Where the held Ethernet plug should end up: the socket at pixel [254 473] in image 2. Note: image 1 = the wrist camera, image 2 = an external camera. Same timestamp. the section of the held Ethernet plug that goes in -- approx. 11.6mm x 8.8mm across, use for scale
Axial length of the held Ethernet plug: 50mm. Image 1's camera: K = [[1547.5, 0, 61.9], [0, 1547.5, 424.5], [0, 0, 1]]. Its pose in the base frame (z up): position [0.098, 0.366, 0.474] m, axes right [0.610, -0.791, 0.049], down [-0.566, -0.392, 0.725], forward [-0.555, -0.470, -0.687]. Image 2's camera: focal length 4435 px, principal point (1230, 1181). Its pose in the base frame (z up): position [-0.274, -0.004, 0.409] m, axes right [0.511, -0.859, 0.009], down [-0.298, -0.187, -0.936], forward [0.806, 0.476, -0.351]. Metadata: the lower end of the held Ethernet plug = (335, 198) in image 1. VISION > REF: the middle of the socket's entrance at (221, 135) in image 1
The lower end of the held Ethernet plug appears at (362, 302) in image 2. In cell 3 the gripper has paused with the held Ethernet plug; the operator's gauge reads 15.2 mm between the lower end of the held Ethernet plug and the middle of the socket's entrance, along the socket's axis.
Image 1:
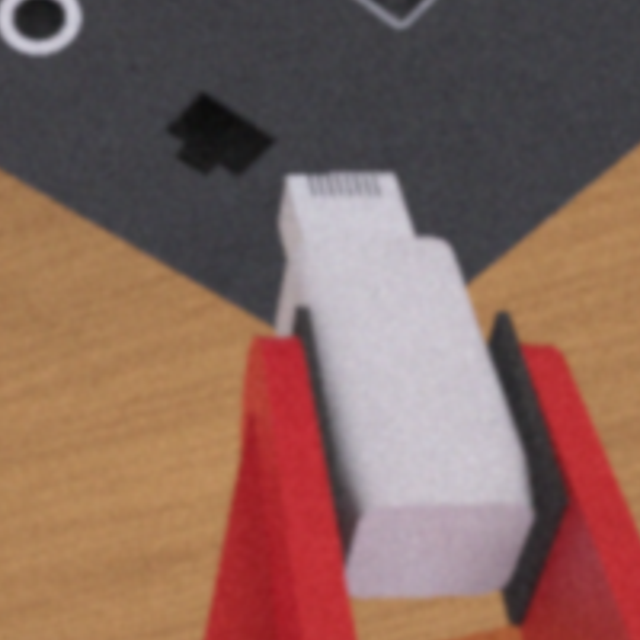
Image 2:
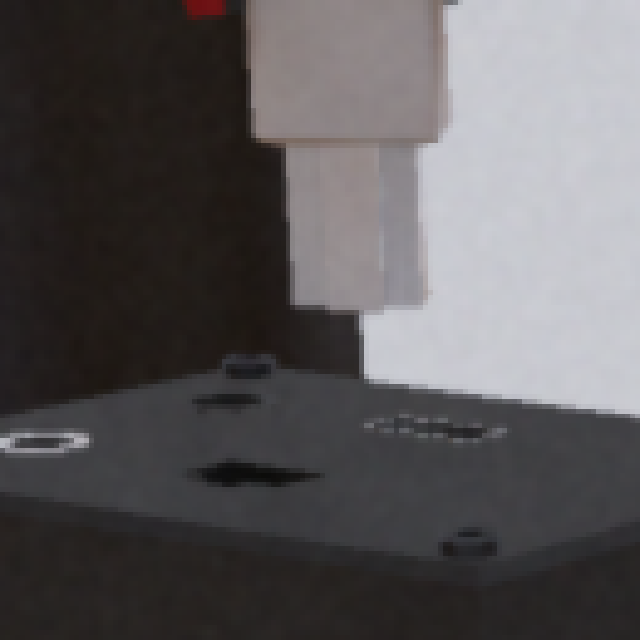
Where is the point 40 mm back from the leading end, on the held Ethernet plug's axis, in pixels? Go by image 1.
(412, 469)
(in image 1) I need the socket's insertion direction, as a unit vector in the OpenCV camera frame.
[-0.05, -0.73, 0.69]
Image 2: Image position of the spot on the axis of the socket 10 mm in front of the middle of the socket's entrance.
(246, 365)
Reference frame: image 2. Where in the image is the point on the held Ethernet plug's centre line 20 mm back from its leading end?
(350, 78)
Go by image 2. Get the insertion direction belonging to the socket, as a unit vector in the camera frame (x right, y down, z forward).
[-0.01, 0.94, 0.35]
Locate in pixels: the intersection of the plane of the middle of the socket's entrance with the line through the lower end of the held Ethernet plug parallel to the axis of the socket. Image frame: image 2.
(372, 467)
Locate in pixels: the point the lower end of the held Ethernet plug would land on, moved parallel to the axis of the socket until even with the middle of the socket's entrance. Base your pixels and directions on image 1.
(313, 116)
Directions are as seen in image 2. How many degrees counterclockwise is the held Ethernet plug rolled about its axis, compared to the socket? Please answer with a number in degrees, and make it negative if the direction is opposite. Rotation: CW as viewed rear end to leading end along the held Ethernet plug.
36
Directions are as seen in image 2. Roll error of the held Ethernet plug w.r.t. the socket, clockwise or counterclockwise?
Counterclockwise
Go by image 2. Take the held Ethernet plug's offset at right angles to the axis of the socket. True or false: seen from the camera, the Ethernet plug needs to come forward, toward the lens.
True
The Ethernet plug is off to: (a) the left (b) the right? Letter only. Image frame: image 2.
b
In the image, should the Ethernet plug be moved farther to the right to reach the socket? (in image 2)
No
